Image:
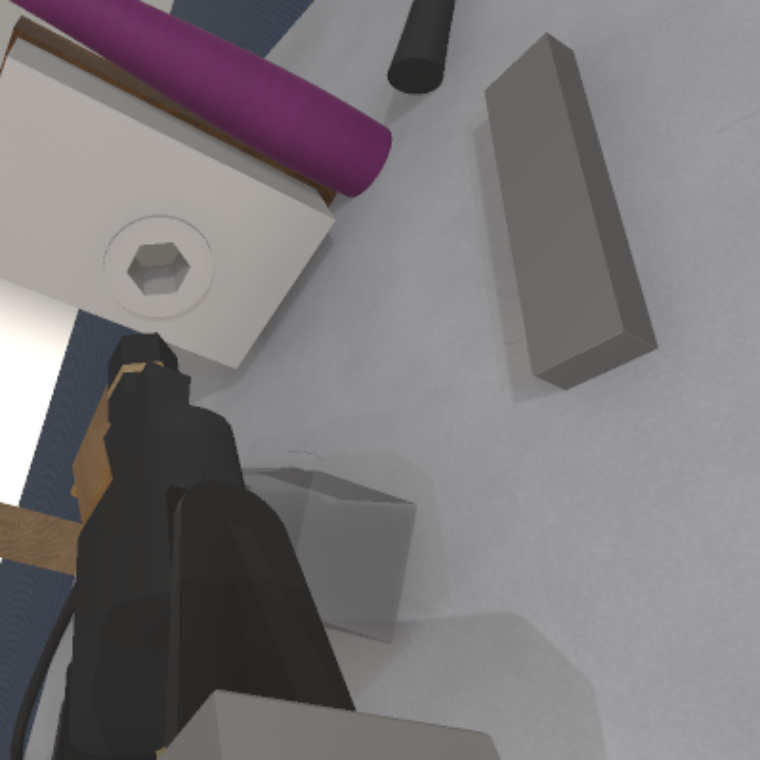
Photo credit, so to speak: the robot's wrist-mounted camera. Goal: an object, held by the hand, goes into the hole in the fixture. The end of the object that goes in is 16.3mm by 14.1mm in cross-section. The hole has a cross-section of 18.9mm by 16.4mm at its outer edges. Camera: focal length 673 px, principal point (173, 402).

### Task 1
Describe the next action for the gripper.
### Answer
Move the object 6.4 mm right and 2.1 mm away from the camera. Then guide it straight in.
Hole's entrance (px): (158, 269)
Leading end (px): (142, 358)
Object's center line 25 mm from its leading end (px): (146, 426)
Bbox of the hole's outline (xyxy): [128, 242, 189, 295]
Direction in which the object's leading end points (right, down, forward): [-0.07, -0.62, 0.78]
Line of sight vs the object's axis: 34.5 degrees
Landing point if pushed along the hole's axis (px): (136, 265)
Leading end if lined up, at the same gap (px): (170, 362)
